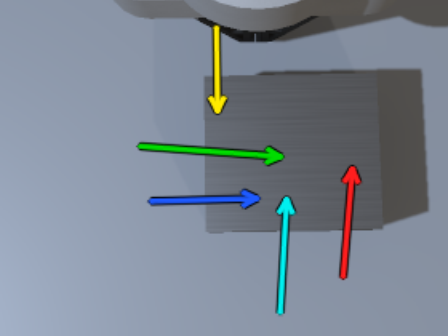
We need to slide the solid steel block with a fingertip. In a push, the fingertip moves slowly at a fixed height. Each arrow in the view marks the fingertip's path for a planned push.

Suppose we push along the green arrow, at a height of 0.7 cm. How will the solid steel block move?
It slides along with almost no turn.
